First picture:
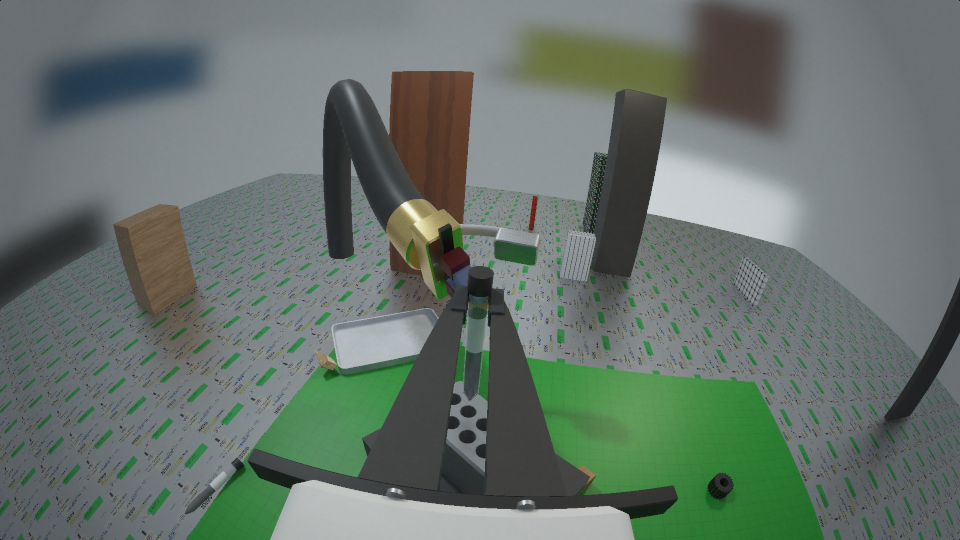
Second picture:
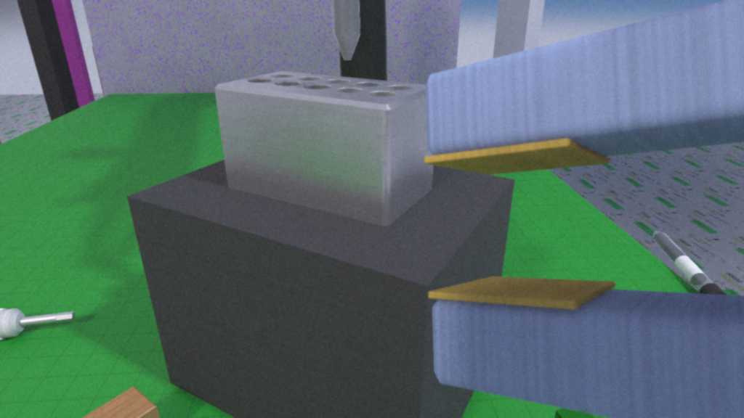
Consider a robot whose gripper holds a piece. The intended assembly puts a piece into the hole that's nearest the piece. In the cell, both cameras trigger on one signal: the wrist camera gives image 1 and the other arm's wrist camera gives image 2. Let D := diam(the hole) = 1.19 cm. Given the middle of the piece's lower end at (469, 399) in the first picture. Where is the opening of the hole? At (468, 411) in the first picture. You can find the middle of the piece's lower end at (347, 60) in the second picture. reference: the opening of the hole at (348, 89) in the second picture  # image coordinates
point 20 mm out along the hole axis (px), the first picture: (469, 393)
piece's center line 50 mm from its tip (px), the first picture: (474, 349)
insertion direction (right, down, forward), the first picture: [-0.08, 0.90, 0.44]
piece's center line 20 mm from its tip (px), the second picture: (345, 8)
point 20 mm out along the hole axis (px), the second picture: (347, 41)
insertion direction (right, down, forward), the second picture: [0.00, 0.91, 0.42]
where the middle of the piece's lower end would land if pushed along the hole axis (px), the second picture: (348, 90)
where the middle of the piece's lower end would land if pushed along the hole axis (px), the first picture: (468, 410)
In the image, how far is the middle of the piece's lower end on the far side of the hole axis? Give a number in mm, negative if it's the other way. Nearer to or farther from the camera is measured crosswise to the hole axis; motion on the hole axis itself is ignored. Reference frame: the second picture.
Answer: -0.7
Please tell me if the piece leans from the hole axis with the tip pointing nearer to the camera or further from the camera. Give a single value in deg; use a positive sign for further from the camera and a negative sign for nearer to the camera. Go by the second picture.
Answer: -4
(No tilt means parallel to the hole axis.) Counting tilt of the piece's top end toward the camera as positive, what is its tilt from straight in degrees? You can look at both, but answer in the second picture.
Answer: -4°
